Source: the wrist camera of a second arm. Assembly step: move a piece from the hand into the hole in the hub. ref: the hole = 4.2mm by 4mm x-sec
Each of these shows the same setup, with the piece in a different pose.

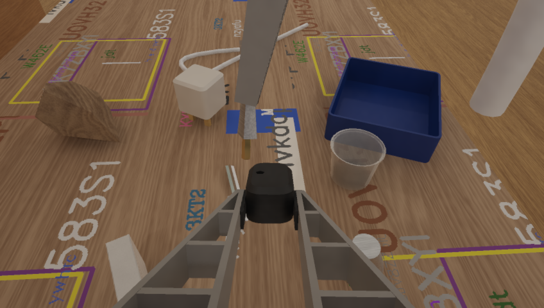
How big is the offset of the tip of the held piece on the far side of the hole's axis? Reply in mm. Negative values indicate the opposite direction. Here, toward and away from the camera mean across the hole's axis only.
-6.5
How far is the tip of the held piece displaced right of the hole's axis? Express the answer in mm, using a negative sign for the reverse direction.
-6.1
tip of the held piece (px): (246, 158)
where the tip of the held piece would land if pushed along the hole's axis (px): (246, 178)
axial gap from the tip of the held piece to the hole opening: 9.2 mm

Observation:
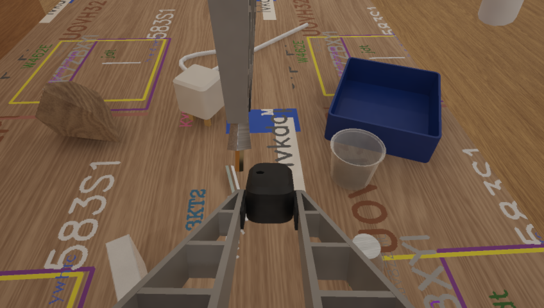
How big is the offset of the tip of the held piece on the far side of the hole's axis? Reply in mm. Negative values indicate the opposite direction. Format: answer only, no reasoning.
1.0
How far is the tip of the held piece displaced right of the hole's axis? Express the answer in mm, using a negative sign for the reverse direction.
-9.7
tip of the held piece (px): (239, 171)
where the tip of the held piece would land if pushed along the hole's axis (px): (239, 172)
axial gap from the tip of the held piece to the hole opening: 0.5 mm

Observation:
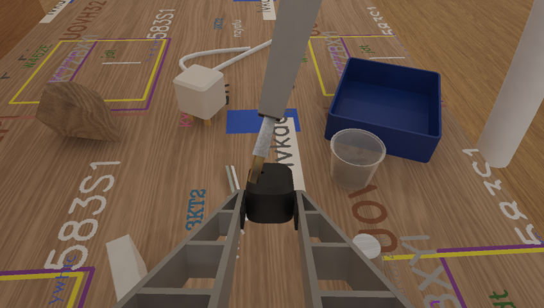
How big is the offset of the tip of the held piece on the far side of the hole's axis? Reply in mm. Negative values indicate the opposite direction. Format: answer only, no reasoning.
-31.0
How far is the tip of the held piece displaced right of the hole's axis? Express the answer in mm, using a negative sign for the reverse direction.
-3.0
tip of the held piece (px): (252, 182)
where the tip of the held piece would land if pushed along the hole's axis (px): (253, 203)
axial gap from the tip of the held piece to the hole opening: 8.6 mm

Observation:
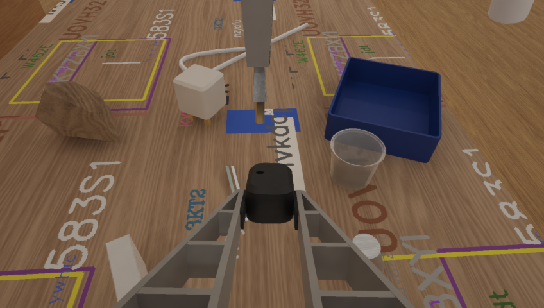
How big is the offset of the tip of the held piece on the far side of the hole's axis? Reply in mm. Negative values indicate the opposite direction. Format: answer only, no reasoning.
0.0
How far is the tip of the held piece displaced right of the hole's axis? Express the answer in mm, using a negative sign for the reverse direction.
0.0
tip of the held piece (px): (260, 122)
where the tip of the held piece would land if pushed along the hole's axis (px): (260, 172)
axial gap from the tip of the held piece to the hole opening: 23.6 mm

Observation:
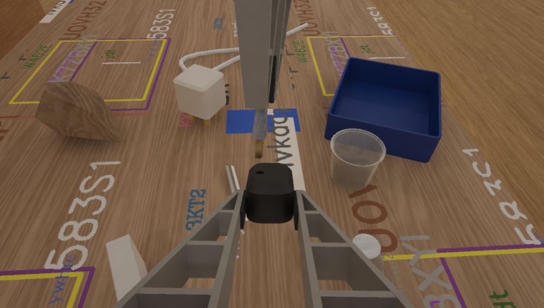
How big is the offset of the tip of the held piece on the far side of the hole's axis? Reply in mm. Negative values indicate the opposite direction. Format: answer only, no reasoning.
0.7
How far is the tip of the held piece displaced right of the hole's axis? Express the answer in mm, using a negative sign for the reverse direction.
-0.9
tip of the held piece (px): (258, 157)
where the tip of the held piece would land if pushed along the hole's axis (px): (258, 171)
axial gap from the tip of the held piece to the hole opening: 7.3 mm

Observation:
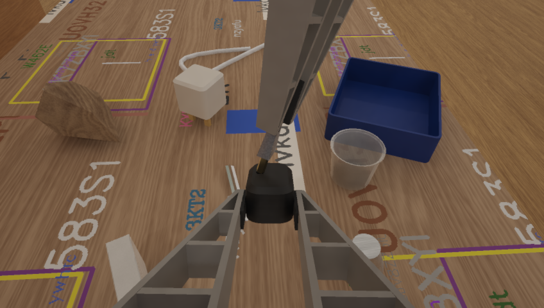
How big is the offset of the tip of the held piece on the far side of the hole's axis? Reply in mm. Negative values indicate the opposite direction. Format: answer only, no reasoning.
-1.1
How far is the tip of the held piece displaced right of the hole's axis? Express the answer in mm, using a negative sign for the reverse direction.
0.0
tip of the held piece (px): (260, 171)
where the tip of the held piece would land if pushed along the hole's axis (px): (260, 173)
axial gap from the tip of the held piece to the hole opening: 1.0 mm

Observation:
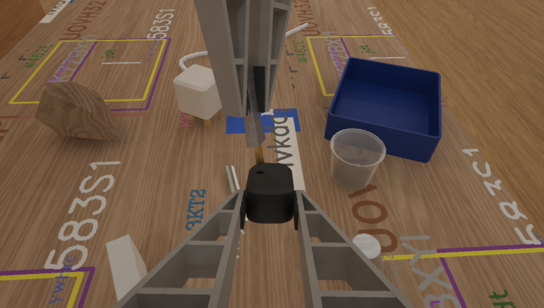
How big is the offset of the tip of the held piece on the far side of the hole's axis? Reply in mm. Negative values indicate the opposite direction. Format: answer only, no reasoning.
3.9
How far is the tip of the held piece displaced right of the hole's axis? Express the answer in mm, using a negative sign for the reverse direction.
0.0
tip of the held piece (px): (260, 163)
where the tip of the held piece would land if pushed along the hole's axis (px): (260, 169)
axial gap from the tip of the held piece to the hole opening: 3.1 mm

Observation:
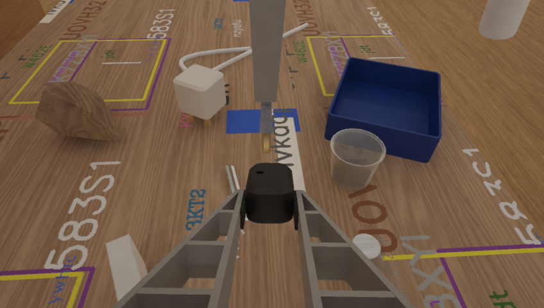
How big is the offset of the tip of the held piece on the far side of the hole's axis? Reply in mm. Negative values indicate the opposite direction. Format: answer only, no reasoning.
-0.1
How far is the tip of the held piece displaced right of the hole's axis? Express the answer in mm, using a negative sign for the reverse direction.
2.8
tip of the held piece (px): (266, 151)
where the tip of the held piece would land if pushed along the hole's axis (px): (266, 172)
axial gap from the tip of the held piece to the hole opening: 10.2 mm
